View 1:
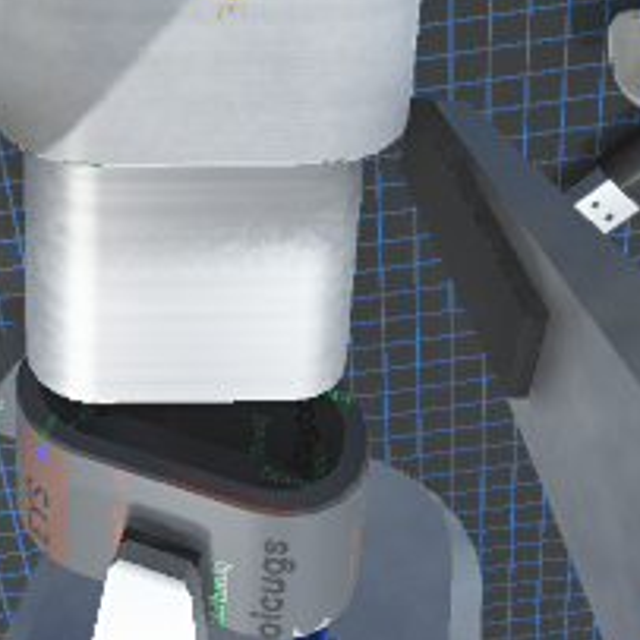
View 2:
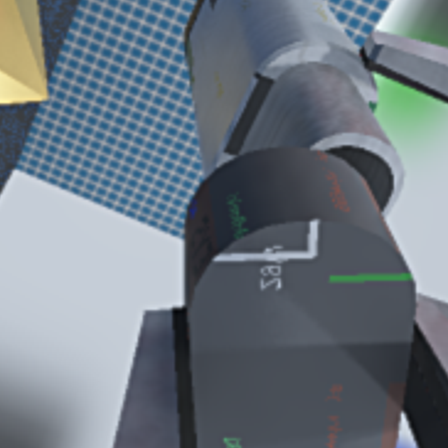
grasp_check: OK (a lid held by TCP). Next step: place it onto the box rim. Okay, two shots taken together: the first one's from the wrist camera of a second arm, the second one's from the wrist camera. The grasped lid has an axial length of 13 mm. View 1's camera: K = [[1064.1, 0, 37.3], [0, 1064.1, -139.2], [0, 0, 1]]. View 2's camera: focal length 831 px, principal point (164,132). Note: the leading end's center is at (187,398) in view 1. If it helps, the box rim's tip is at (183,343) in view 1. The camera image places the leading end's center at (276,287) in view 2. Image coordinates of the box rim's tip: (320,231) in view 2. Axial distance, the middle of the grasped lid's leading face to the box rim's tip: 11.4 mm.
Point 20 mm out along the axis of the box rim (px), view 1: (176,542)
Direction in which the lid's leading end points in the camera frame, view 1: [-0.01, -0.96, -0.28]
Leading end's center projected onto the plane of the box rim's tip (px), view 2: (261,225)
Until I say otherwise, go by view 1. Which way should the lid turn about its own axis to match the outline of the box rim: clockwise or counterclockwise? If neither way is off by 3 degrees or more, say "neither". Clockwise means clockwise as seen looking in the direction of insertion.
Clockwise
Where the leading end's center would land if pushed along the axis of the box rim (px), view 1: (191,287)
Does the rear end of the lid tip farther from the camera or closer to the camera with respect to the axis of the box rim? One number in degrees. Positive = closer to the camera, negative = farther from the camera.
0
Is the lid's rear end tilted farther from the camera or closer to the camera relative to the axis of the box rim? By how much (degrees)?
0 degrees
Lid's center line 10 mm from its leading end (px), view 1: (183,490)
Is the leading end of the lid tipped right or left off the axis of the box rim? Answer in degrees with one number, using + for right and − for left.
0
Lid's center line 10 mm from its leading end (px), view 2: (293,358)
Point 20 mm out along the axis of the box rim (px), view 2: (364,354)
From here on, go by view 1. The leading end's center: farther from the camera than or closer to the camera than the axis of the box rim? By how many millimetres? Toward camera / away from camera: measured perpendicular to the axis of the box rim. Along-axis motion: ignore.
Farther, 7 mm
